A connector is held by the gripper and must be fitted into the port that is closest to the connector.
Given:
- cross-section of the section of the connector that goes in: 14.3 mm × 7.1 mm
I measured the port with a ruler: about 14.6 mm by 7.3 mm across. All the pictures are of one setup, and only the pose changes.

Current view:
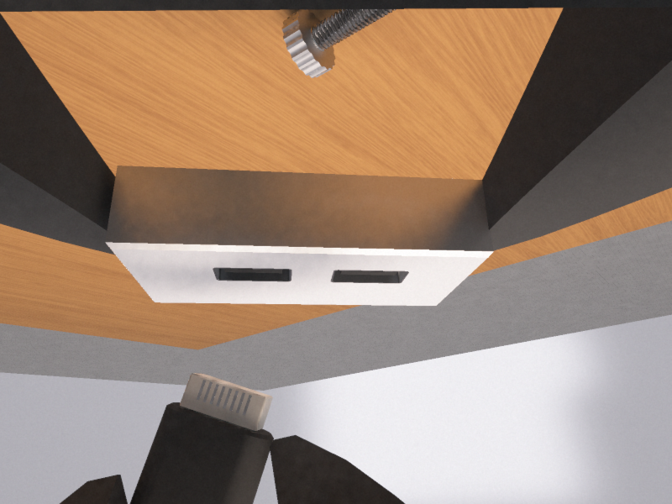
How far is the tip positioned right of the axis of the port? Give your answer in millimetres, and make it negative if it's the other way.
-2.7
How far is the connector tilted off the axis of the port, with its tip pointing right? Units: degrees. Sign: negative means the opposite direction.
17
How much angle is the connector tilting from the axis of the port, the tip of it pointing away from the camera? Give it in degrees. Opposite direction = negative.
-11
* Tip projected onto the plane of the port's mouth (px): [239, 271]

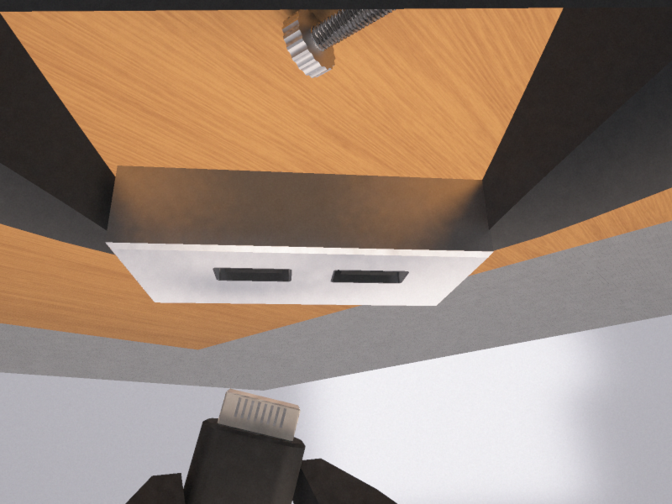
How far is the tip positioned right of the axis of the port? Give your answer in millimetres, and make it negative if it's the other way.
3.0
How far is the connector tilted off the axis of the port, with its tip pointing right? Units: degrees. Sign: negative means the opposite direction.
13
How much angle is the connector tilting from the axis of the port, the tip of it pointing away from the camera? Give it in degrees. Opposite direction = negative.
-11
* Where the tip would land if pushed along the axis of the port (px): [267, 282]

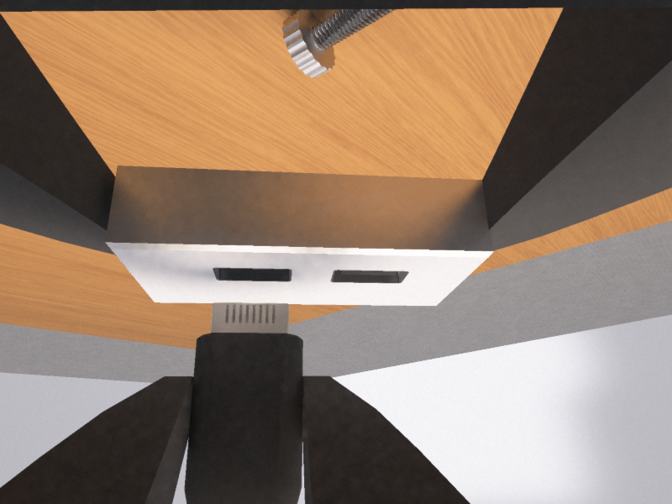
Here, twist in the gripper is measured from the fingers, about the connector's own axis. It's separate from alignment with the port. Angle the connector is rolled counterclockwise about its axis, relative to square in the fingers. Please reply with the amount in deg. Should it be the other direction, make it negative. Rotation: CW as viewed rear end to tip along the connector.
0
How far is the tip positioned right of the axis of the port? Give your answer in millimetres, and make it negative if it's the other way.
0.0
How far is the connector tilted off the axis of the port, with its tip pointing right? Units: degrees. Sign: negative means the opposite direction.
0
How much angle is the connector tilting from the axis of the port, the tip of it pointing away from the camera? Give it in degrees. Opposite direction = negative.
0
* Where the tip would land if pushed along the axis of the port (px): [253, 274]

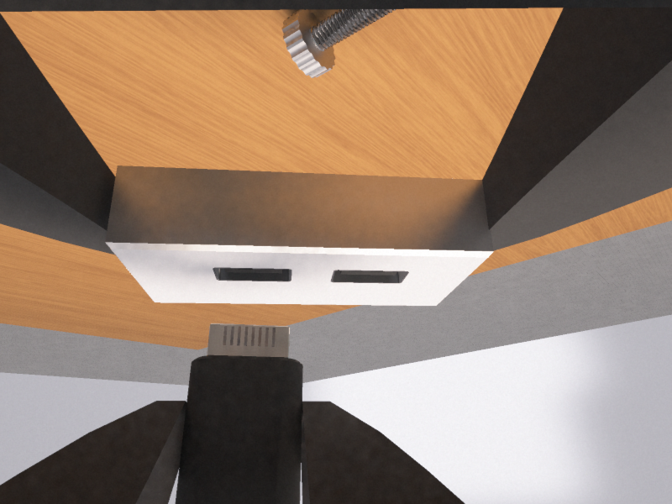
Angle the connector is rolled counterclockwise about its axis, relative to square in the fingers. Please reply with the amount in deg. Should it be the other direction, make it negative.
-3
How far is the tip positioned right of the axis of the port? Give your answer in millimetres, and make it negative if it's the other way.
-0.1
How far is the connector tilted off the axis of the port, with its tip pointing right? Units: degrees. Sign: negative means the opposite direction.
1
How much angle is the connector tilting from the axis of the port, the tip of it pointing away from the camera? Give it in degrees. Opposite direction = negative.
4
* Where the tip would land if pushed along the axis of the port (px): [253, 270]

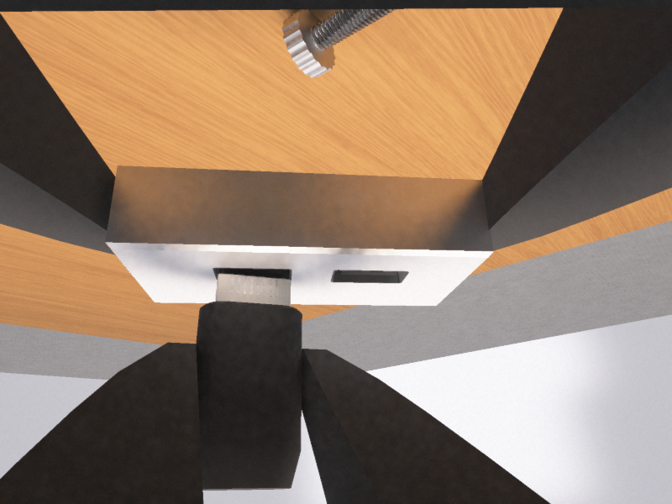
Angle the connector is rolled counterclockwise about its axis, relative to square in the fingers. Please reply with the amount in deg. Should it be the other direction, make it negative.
4
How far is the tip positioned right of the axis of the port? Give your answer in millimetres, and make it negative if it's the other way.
0.0
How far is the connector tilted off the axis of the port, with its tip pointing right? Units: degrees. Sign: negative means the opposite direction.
1
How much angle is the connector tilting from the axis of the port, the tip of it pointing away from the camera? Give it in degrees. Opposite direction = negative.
5
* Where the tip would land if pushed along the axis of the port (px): [253, 277]

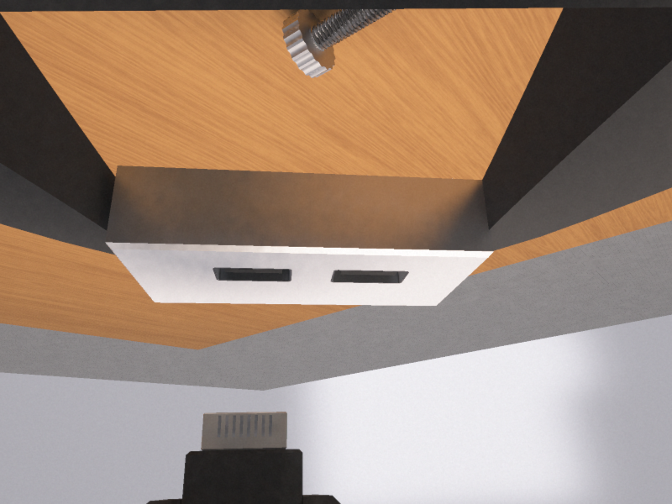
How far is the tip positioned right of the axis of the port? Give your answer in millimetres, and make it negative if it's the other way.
-0.1
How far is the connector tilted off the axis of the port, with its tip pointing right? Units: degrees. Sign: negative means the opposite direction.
0
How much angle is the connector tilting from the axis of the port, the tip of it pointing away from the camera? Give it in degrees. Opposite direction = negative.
0
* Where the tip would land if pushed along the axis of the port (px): [253, 272]

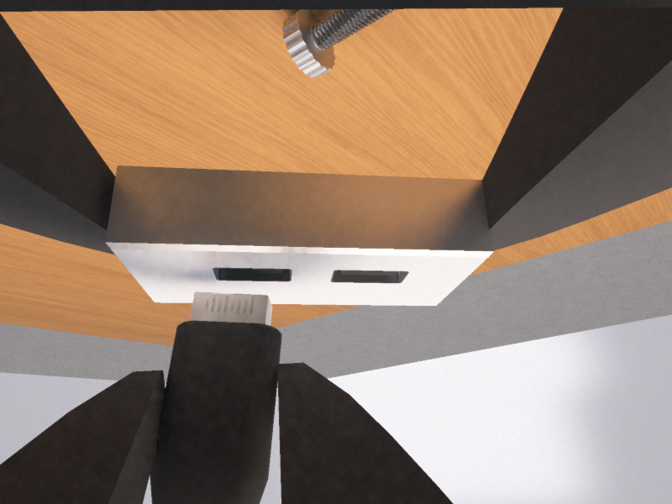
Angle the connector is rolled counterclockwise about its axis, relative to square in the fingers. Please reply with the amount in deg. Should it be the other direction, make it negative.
6
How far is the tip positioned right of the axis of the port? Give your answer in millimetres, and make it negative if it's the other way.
-3.4
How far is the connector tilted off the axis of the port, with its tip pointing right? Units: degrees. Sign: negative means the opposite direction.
4
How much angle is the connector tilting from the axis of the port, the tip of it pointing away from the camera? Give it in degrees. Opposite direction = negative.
3
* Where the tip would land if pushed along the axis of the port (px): [235, 275]

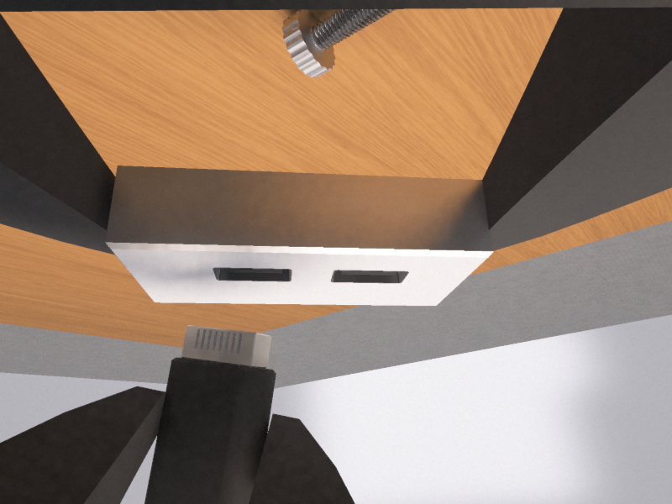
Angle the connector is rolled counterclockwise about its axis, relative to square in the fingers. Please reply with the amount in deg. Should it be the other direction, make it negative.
21
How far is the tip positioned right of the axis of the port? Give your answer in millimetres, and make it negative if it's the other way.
-3.9
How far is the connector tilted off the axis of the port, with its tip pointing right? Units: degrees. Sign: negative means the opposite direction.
6
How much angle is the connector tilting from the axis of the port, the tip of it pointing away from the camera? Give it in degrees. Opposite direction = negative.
-10
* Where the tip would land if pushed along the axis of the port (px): [233, 270]
